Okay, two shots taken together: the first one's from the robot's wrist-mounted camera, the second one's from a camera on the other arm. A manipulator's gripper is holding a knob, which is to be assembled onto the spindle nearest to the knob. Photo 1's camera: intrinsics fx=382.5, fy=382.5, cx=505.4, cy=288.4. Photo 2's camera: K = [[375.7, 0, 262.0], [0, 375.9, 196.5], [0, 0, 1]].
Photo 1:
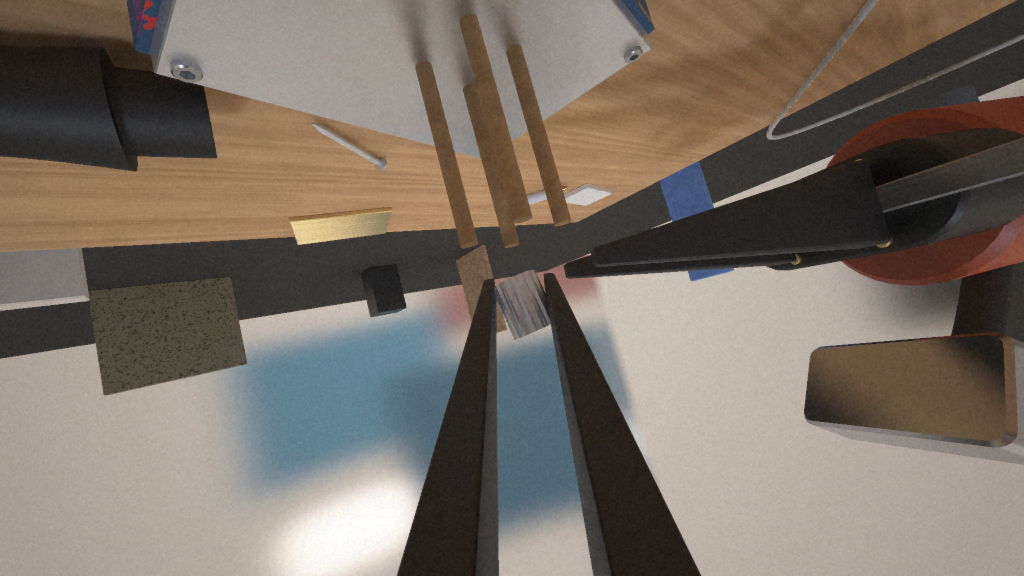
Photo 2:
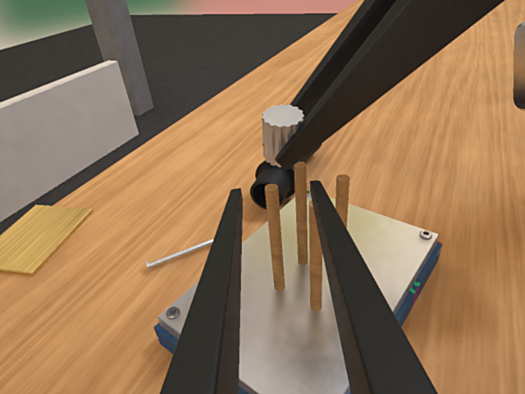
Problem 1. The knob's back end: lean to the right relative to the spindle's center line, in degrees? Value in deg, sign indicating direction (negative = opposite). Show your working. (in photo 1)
Leading end at (513, 279)
10 mm back along its center line: (525, 307)
If it were straight, that would be at (521, 309)
The difference has a component of 5.1 px to the right
At about 3.12 px/mm, that's 5.1 / 3.12 = 1.6 mm
Its back end leans asin(1.6 / 10) = 9° that way, so its leading end points to the left
Final answer: 9
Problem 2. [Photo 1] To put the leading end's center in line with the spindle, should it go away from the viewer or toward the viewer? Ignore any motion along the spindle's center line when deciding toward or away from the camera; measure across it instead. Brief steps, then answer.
Photo 1: leading end at (513, 279), spindle at (512, 245)
Photo 2: leading end at (282, 154), spindle at (271, 187)
Let g be the gap along the axis, d the offset away from photo 1's camera, and s the offset to the right in photo 1
s ≈ -2.6 mm
In photo 1 it looks 10.7 mm out along the axis: 0.98 g + 0.2 d = 10.7
In photo 2 it looks 5.5 mm across the axis (right is positive): -0.97 d + 0.23 s = 5.5
Solving: g = 12.2 mm, d = -6.3 mm
Final answer: away
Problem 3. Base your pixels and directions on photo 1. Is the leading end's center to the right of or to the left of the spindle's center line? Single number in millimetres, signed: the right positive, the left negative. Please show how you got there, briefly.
Leading end at (513, 279), spindle at (512, 245)
Gap along the axis ≈ 12.2 mm
Pushed straight on, it lands at (503, 243)
Its miss has a component of 7.9 px to the left
Scale that way ≈ 2.99 px/mm
Offset = 7.9 / 2.99 = 2.6 mm
Final answer: -2.6
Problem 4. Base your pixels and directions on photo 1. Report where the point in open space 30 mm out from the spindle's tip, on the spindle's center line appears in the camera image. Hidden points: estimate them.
(535, 330)
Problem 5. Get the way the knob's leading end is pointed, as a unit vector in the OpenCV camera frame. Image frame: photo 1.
[-0.41, -0.91, 0.10]
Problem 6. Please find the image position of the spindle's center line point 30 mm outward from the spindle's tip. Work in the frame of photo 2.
(265, 117)
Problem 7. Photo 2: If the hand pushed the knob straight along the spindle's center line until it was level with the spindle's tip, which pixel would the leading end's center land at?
(284, 180)
